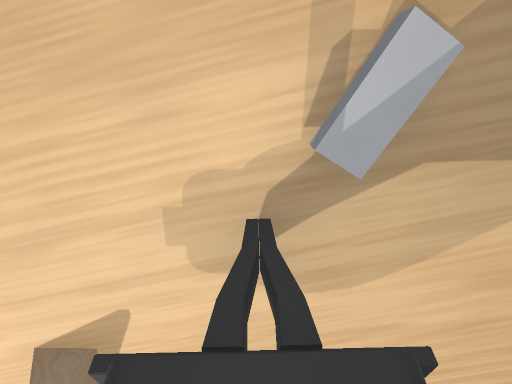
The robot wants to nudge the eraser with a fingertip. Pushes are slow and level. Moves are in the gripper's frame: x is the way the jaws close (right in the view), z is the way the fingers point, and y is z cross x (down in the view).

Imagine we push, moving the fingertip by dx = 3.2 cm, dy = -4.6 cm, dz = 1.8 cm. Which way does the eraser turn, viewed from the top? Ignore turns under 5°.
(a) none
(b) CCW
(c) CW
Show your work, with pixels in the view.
The push goes from [258, 231] to [331, 126].
In the view, it goes mostly up.
The center of mass is at [378, 100].
The push's line passes left of the center of mass.
Pushing up, left of the center of mass, turns it clockwise.
Answer: c
